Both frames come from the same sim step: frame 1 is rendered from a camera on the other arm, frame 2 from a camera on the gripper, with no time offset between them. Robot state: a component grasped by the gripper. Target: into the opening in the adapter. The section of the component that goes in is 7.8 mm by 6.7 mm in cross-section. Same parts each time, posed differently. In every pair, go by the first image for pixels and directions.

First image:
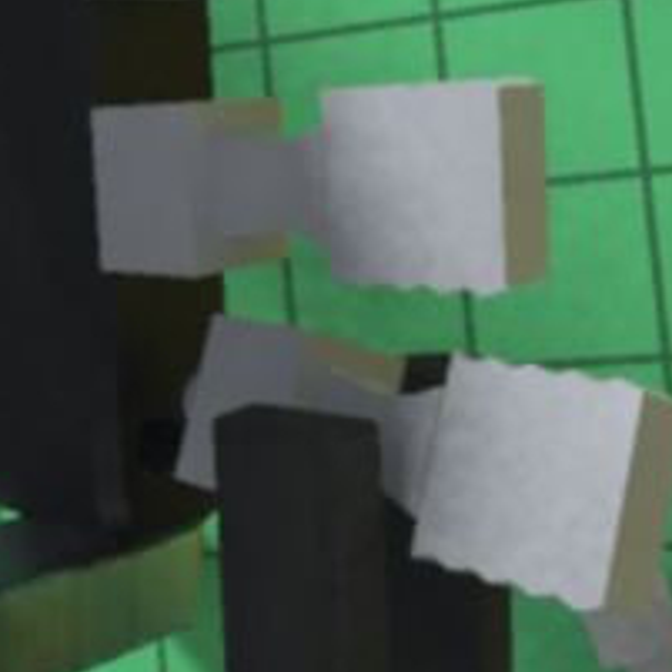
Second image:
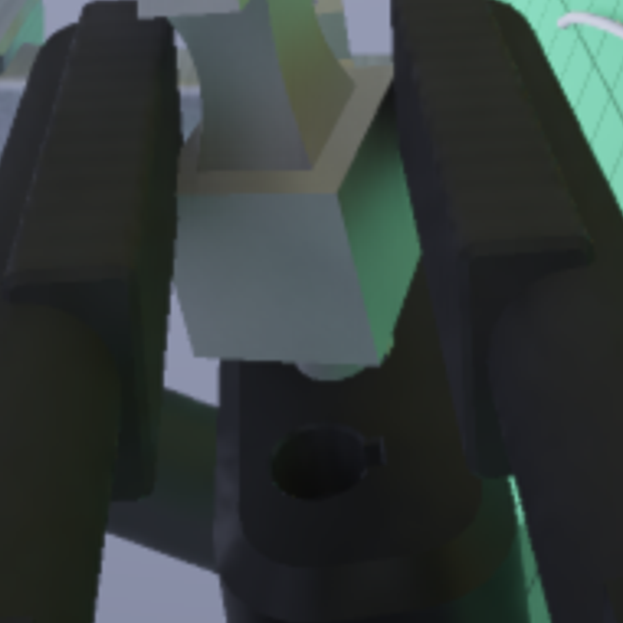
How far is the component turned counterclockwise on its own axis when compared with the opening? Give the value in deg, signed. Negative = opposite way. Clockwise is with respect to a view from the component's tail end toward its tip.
-21
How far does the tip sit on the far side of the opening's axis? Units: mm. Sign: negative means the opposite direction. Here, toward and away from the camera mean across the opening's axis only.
0.5
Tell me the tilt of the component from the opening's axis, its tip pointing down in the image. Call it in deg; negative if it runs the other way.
-3
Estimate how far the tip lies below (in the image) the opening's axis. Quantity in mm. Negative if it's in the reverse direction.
-5.7
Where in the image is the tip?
(206, 398)
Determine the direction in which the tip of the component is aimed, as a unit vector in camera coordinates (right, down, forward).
[-0.61, -0.04, 0.79]
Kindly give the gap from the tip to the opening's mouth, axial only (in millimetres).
4.9 mm

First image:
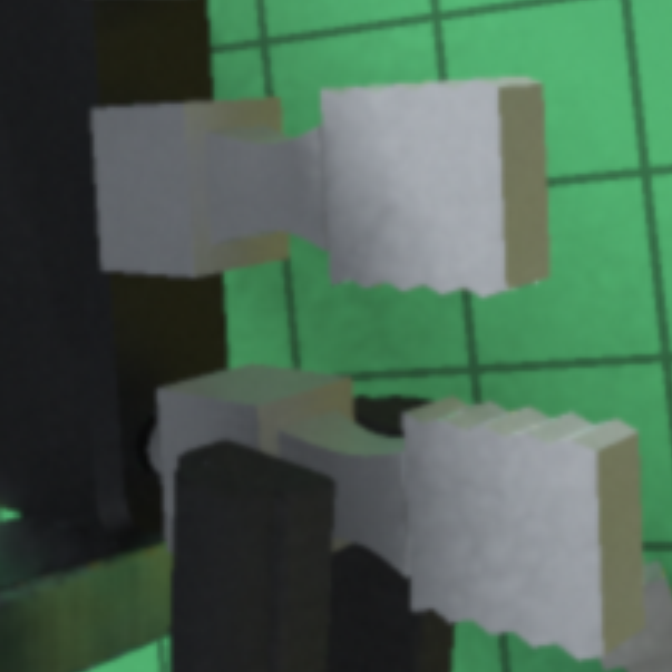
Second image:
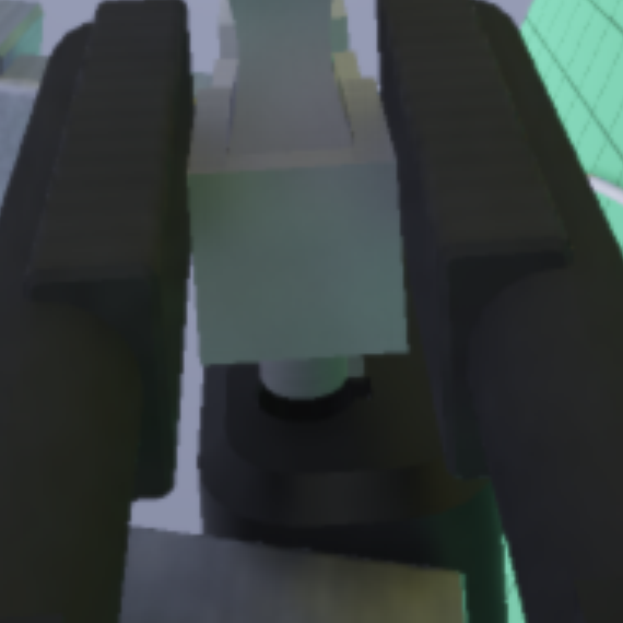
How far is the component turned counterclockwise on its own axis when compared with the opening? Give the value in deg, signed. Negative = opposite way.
0
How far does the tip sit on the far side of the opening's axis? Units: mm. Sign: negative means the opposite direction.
0.0
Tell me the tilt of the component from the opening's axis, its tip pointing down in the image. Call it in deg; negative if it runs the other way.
0
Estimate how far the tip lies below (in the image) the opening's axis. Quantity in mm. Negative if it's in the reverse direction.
0.0
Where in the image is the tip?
(170, 445)
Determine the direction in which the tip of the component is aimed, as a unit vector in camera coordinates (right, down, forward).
[-0.68, -0.01, 0.74]
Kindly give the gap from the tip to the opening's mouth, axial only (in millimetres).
1.3 mm

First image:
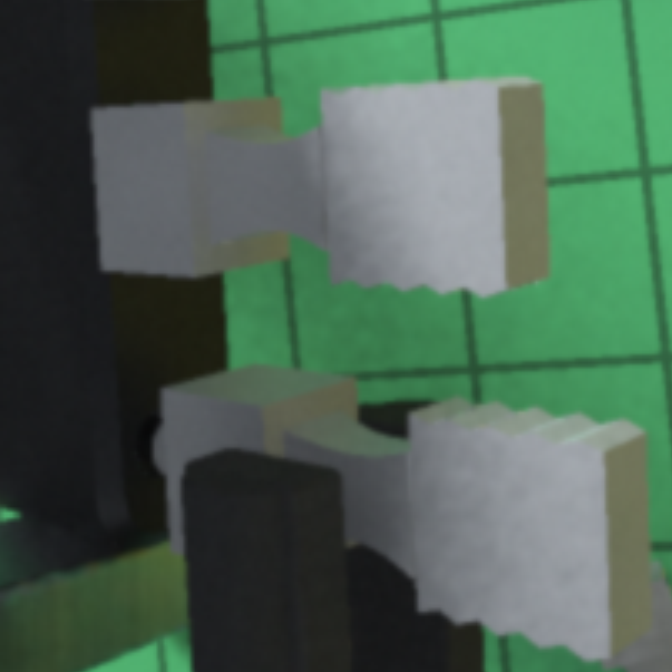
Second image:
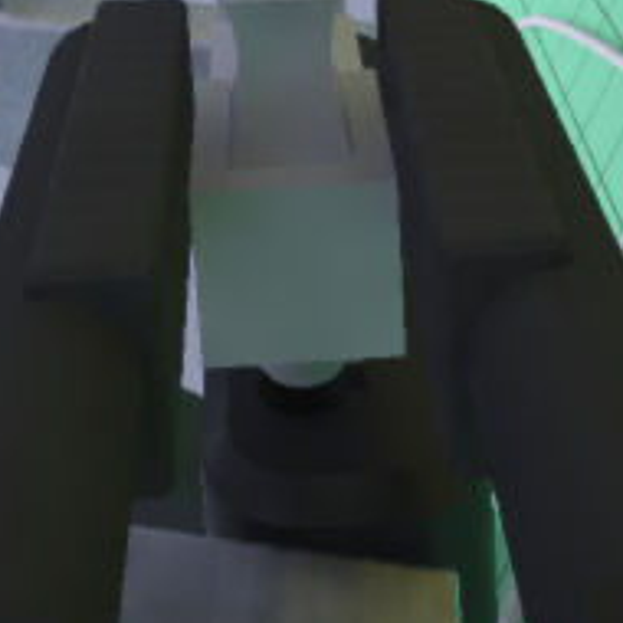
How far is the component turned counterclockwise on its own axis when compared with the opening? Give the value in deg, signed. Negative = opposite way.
0
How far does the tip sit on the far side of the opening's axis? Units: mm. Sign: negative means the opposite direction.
0.0
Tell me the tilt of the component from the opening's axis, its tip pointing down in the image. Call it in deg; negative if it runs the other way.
0
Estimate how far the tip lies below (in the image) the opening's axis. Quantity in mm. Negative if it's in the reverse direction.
0.0
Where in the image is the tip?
(174, 446)
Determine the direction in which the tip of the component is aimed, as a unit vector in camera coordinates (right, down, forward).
[-0.68, -0.01, 0.73]
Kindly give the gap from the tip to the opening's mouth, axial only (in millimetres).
1.9 mm

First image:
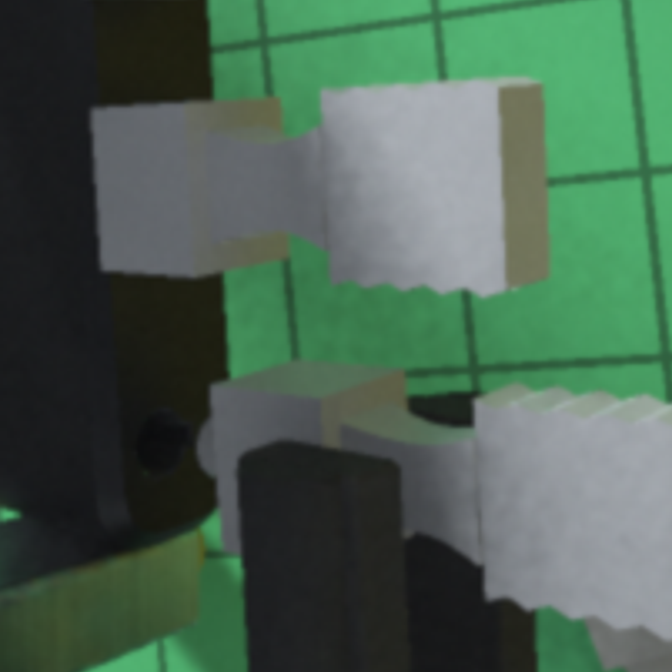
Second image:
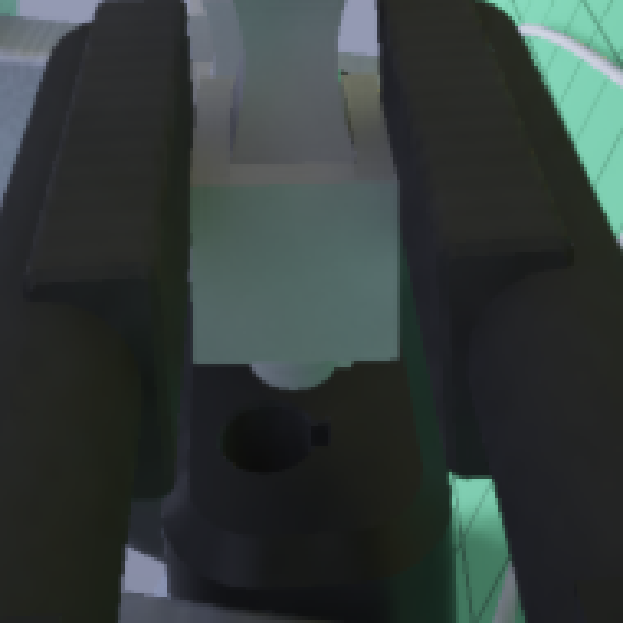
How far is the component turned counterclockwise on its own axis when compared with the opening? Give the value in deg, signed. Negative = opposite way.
0
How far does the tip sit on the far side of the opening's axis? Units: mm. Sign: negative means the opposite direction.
2.2
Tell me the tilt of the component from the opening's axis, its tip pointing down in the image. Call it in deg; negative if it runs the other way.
2
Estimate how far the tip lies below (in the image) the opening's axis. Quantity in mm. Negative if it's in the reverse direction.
-1.1
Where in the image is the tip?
(217, 444)
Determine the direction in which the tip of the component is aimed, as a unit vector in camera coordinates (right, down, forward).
[-0.71, 0.01, 0.71]
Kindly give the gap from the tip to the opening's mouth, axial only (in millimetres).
6.0 mm

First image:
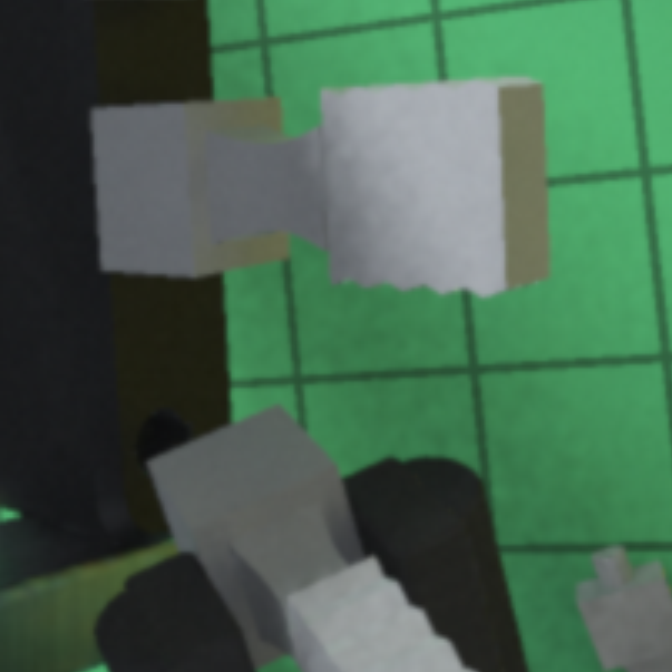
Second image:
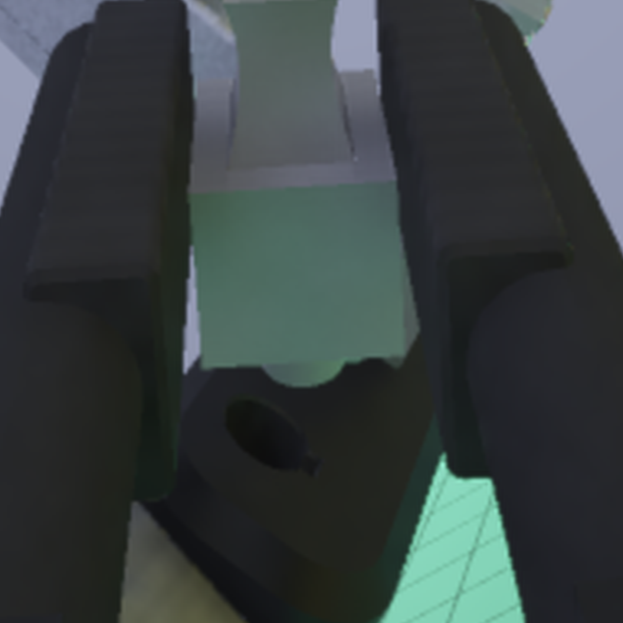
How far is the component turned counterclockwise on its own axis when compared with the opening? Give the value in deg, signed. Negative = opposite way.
21
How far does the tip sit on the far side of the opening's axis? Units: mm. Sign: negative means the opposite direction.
0.7
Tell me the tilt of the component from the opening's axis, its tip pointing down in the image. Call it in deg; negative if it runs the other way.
-21
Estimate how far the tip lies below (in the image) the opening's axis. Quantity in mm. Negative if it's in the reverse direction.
1.9
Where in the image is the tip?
(215, 474)
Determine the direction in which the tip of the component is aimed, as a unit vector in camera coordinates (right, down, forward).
[-0.27, -0.27, 0.92]
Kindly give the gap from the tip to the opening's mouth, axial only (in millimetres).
8.0 mm

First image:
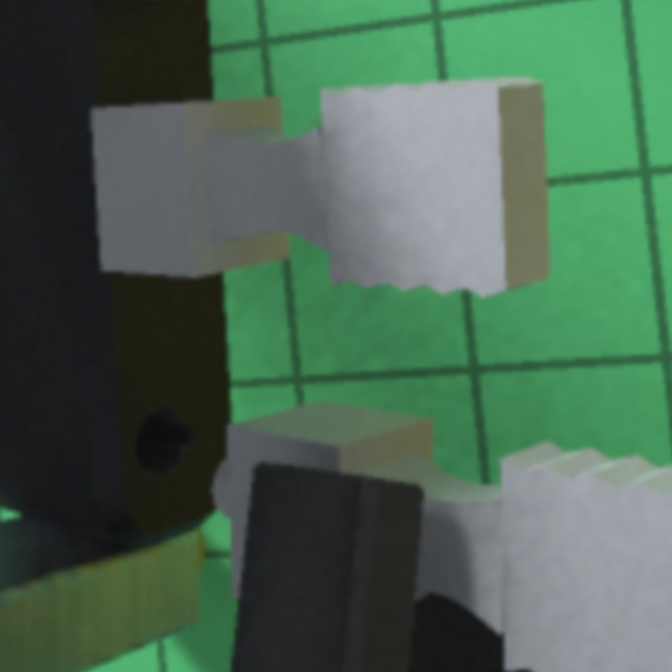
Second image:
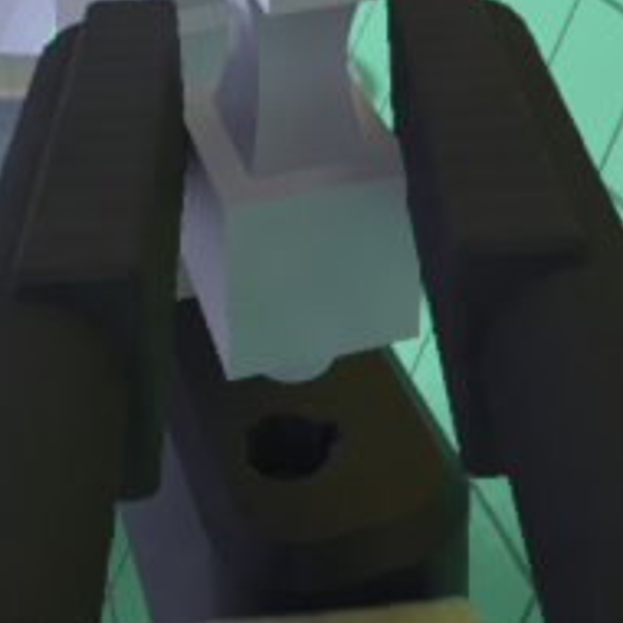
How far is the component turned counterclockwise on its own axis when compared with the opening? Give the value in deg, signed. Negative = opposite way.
-2
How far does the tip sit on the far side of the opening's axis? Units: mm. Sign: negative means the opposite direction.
0.8
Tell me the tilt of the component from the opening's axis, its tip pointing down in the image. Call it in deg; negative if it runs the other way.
0
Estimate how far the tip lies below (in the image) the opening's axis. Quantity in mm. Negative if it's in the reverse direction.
2.6
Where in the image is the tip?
(233, 485)
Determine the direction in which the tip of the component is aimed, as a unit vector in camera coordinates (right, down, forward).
[-0.68, -0.01, 0.73]
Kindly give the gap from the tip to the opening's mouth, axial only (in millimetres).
10.7 mm
